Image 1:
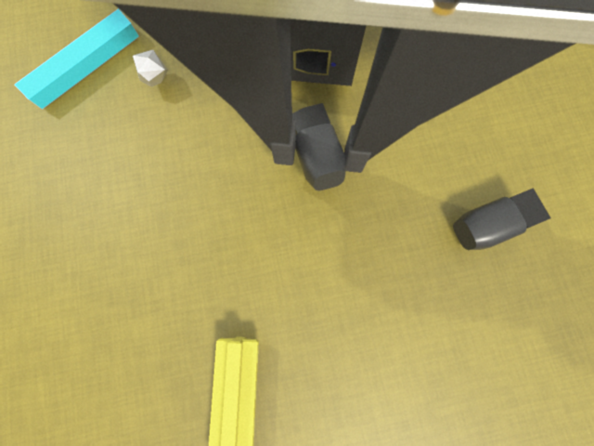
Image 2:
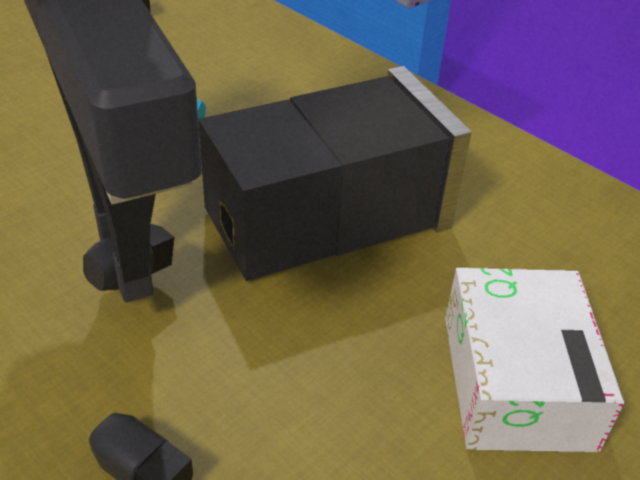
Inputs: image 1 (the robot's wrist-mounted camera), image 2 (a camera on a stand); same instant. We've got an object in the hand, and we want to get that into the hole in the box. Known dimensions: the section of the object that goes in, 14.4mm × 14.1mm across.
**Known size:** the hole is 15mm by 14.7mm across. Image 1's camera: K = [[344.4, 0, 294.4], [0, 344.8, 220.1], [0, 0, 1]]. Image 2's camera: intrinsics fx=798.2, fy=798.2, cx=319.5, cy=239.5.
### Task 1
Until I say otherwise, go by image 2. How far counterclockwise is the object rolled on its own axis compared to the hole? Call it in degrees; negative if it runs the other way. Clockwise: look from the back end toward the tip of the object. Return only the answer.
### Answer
0
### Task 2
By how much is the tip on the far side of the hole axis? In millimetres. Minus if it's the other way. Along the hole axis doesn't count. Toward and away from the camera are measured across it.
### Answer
-1
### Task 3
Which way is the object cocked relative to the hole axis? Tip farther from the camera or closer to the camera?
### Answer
Farther
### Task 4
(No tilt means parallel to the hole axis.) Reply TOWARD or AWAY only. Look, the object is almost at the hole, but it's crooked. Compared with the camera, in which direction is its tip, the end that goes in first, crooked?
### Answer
AWAY
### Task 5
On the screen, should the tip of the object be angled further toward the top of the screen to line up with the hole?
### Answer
No
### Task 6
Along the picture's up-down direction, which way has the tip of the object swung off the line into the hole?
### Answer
Upward
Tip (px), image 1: (306, 117)
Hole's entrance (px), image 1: (311, 62)
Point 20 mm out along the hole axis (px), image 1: (306, 101)
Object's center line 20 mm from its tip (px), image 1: (320, 154)
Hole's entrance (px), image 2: (227, 223)
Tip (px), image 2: (162, 241)
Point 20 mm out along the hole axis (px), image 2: (180, 235)
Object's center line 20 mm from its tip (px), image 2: (121, 259)
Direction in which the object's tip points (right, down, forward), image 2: [0.65, -0.34, 0.67]
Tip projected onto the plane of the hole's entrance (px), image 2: (227, 224)
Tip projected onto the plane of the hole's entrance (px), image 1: (313, 62)
